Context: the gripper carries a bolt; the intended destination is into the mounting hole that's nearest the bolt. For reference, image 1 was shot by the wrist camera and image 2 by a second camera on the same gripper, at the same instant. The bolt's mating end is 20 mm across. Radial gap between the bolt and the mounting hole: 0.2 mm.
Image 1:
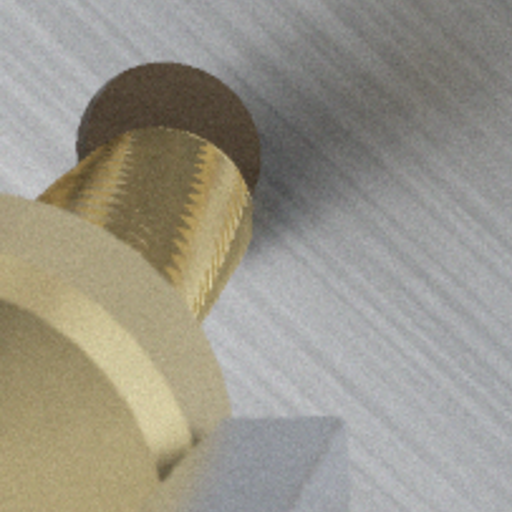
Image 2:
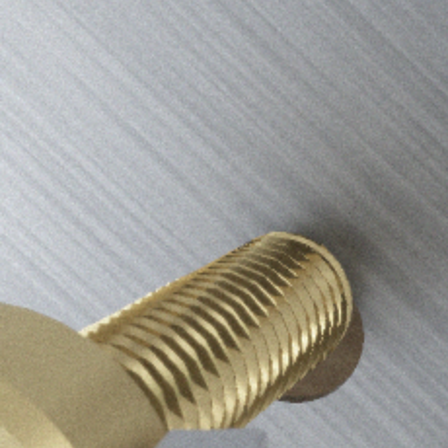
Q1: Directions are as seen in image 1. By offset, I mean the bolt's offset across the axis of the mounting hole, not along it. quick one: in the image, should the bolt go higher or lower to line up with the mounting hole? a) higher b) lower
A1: a

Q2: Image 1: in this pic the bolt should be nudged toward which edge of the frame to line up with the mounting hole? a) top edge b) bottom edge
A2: a

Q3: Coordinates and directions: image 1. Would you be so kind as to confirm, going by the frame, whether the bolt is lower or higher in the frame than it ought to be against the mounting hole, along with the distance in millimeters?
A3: Lower, 6.0 mm

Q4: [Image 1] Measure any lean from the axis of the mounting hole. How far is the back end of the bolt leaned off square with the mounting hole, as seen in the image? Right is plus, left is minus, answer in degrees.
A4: 8°

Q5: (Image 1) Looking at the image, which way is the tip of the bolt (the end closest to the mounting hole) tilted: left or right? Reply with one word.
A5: left

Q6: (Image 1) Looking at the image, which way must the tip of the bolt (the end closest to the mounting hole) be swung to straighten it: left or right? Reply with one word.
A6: right
